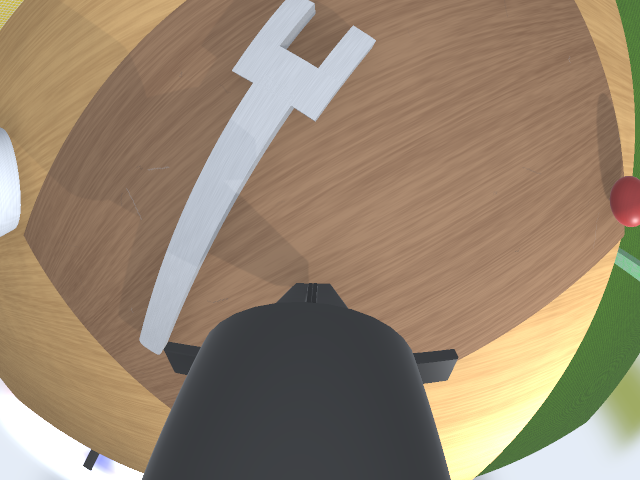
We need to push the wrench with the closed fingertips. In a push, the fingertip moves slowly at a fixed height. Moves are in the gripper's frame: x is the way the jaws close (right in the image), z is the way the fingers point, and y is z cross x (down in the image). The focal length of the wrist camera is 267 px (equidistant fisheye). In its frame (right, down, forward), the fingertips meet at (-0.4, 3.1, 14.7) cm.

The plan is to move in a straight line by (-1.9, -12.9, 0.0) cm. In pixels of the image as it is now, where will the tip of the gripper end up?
(271, 45)

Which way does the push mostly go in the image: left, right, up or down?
up

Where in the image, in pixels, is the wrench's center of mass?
(208, 206)

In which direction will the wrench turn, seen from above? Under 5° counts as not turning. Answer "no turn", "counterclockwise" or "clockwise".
counterclockwise
